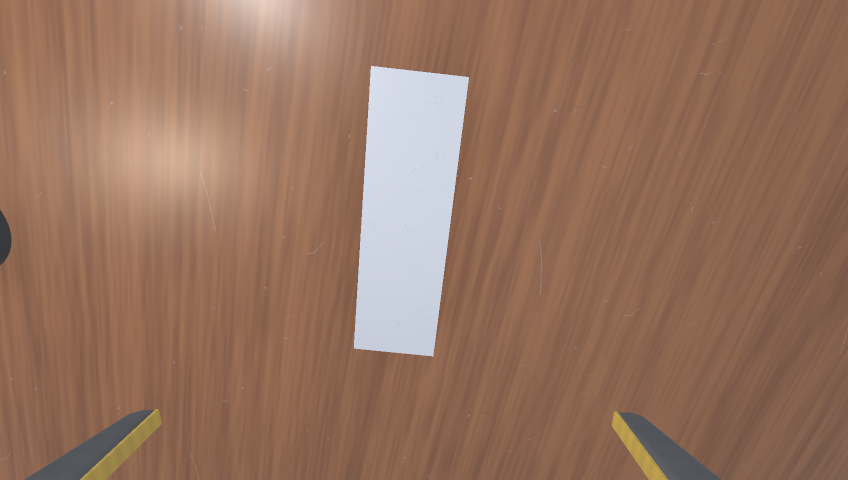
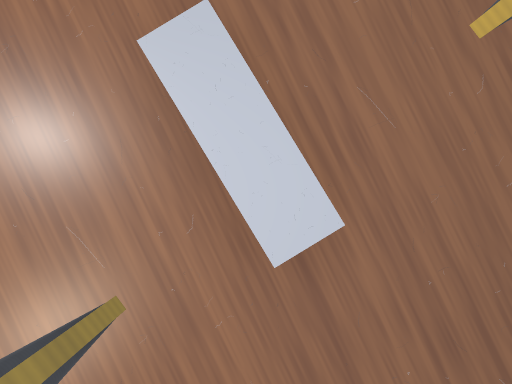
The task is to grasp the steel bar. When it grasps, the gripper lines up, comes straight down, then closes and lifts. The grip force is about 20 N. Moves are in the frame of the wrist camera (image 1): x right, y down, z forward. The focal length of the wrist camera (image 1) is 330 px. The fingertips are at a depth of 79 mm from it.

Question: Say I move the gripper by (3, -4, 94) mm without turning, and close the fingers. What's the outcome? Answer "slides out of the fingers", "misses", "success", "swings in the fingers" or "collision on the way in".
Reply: swings in the fingers

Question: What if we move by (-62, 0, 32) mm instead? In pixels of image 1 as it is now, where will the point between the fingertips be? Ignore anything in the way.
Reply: (213, 366)

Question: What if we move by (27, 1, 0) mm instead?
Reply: (498, 420)
